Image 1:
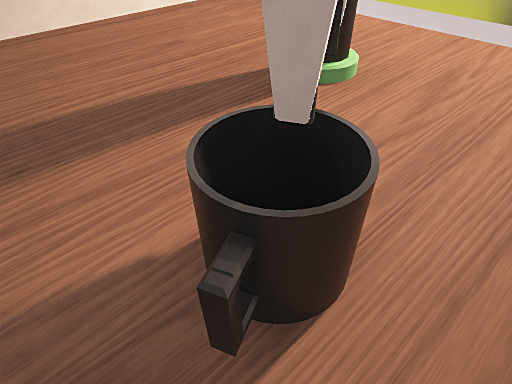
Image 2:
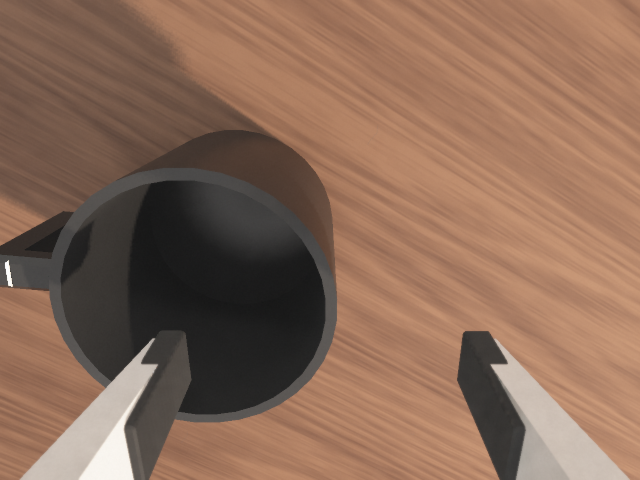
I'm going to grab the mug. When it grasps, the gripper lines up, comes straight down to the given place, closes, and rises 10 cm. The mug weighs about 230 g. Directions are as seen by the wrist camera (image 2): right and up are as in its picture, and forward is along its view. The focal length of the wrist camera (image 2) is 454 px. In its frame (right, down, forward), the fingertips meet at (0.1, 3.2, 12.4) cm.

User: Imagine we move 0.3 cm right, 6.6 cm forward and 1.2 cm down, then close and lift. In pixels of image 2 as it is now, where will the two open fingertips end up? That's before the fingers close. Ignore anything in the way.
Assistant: (242, 343) and (418, 343)

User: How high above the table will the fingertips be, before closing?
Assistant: 4.0 cm

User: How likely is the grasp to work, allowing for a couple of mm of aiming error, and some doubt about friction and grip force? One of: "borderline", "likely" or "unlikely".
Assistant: unlikely
